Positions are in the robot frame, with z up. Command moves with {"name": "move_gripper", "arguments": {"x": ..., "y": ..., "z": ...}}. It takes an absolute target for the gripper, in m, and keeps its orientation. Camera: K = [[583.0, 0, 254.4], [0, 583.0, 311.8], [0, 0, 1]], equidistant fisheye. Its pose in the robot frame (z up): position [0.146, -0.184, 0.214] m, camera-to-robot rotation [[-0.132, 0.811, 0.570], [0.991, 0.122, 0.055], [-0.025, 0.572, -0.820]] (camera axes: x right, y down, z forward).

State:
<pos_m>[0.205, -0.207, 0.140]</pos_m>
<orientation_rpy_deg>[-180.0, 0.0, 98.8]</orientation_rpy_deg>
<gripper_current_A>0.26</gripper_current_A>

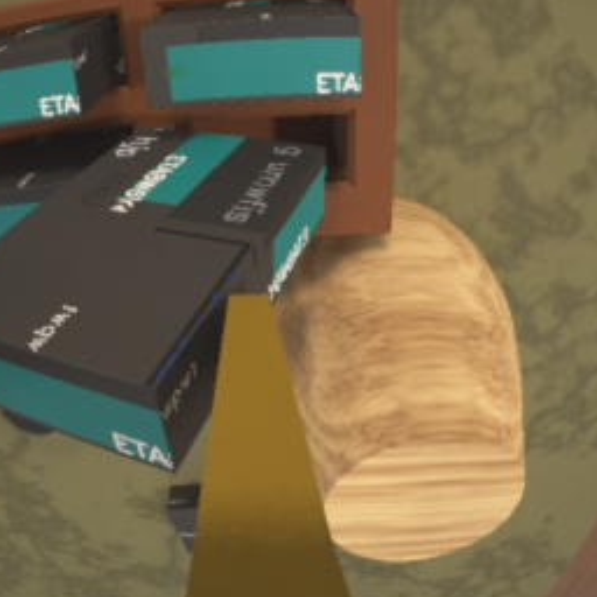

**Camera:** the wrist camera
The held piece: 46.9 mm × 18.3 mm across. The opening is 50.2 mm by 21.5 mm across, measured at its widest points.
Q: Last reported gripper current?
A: 0.26 A
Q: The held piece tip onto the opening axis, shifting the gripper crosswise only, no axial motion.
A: {"name": "move_gripper", "arguments": {"x": 0.210, "y": -0.199, "z": 0.140}}
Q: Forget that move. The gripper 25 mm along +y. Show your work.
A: Now at [0.205, -0.207, 0.140]
Move by [0.000, 0.025, 0.000]
x: 0.205 + 0.000 = 0.205
y: -0.207 + 0.025 = -0.182
z: 0.140 + 0.000 = 0.140
So: {"name": "move_gripper", "arguments": {"x": 0.205, "y": -0.182, "z": 0.140}}
